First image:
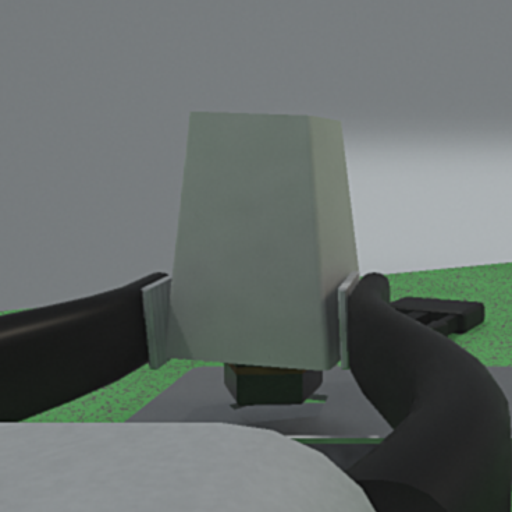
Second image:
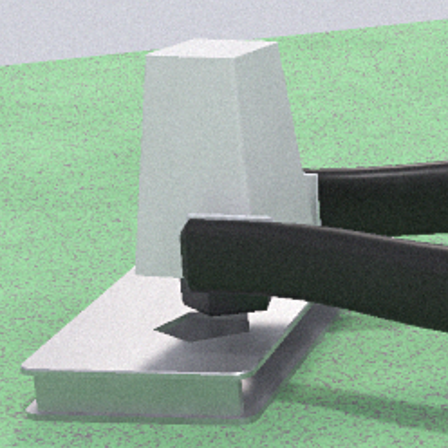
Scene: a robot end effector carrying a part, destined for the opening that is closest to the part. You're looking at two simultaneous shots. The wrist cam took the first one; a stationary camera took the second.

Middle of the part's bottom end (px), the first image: [272, 392]
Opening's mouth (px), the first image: [281, 405]
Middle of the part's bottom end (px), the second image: [231, 304]
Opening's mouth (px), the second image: [206, 325]
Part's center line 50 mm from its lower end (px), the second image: [216, 101]
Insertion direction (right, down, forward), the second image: [0.02, 0.93, 0.36]
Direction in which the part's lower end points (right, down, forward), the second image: [0.01, 0.95, 0.32]
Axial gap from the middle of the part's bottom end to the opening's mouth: 6 mm
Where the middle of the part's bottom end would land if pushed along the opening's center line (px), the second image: [233, 326]
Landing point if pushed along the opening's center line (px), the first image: [274, 415]
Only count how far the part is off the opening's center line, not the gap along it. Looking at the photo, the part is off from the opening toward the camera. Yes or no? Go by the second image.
Yes
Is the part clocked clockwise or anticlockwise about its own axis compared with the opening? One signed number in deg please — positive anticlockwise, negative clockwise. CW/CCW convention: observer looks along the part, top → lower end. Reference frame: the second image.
-8.1
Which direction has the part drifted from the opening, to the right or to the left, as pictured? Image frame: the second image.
It has drifted to the right.
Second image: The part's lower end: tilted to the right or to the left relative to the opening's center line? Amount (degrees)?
Left, 1.0°
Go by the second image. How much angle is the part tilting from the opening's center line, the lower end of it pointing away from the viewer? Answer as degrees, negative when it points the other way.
-2.1
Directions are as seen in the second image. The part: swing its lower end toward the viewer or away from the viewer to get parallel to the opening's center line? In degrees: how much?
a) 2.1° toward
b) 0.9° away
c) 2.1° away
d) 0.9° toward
c
